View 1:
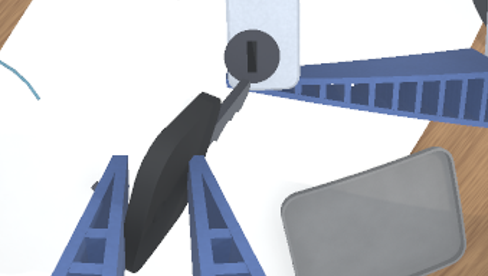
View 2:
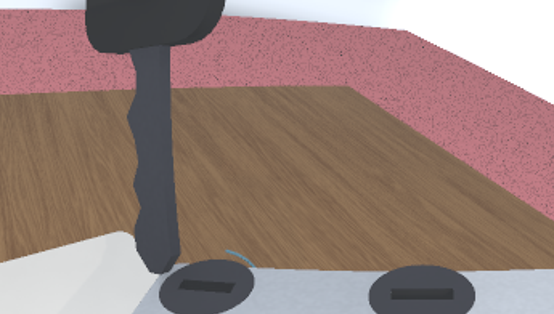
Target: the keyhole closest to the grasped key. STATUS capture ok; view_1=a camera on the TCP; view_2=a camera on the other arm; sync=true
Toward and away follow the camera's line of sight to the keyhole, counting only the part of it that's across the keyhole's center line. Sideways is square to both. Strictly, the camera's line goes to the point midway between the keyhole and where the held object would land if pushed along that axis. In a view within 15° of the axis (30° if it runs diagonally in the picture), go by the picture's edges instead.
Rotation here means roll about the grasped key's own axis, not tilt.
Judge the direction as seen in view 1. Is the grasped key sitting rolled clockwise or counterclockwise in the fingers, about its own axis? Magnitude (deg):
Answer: 13.2° clockwise

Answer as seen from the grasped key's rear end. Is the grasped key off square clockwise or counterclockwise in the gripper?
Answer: Clockwise

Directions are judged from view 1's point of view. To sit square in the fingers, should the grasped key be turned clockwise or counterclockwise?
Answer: Counterclockwise

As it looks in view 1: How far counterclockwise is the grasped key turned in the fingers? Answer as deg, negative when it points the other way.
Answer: -13.2
